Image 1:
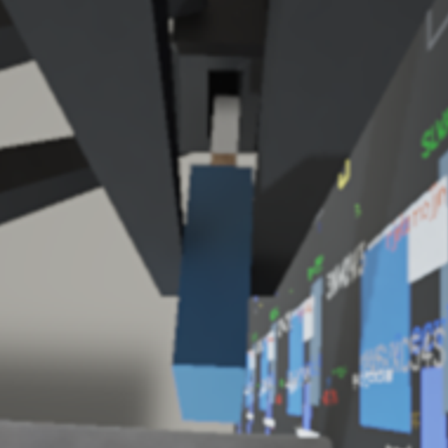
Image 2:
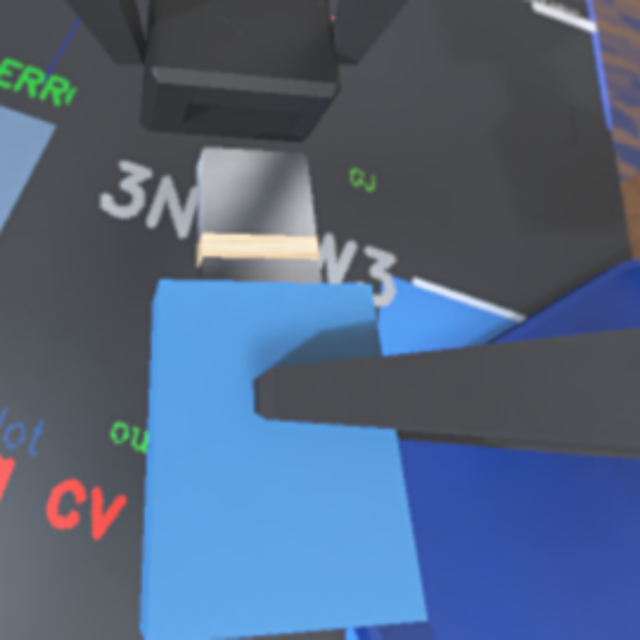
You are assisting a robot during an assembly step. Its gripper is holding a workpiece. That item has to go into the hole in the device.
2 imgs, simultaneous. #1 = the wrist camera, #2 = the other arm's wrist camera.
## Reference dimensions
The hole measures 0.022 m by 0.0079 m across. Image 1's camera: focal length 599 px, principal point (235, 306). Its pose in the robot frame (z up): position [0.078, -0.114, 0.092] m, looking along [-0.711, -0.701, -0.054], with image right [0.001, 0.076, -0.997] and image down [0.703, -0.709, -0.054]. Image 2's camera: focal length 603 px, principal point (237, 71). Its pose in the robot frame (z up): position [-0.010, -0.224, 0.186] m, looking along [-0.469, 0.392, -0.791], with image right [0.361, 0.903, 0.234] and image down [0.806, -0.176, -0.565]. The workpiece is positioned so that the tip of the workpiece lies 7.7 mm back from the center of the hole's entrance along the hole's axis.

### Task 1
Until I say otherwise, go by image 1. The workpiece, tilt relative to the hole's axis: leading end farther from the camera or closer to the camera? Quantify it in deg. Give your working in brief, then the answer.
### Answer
If it were straight, the workpiece would be seen about 48° from end-on
It's seen about 48° from end-on
Its tail end leans 48 - 48 = 0°
=> 0°
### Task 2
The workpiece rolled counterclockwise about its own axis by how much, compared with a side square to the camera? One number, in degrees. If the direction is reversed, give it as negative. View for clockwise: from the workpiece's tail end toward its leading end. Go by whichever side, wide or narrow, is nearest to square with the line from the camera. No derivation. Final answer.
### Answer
2
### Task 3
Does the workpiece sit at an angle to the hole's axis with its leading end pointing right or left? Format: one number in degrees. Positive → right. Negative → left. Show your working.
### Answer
Leading end at (227, 126)
50 mm back along its center line: (214, 326)
If it were straight, that would be at (227, 327)
The difference has a component of 13.3 px left
At about 5.21 px/mm, that's 13.3 / 5.21 = 2.6 mm
Its tail end leans asin(2.6 / 50) = 3° that way, so its leading end points right
=> 3
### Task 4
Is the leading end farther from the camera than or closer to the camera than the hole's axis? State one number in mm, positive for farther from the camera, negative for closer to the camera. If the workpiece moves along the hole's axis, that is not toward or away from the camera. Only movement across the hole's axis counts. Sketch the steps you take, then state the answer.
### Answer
Image 1: leading end at (227, 126), hole at (224, 106)
Image 2: leading end at (252, 156), hole at (241, 118)
Let g be the gap along the axis, d the offset away from image 1's camera, and s the offset to the right in image 1
s ≈ 0.6 mm
In image 1 it looks 4.3 mm out along the axis: 0.72 g + 0.7 d = 4.3
In image 2 it looks 1.7 mm across the axis (right is positive): -0.98 d - 0.2 s = 1.7
Solving: g = 7.8 mm, d = -1.9 mm
=> -1.9
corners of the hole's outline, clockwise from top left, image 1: (207, 69), (243, 70), (238, 138), (207, 137)
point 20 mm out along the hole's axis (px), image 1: (224, 174)
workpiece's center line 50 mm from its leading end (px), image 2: (271, 484)
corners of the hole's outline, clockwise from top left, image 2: (187, 103), (303, 112), (291, 131), (181, 123)
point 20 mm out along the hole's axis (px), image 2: (245, 220)
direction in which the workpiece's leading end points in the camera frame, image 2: [-0.04, -0.81, 0.59]
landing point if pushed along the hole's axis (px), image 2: (250, 120)
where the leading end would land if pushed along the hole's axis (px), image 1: (226, 100)
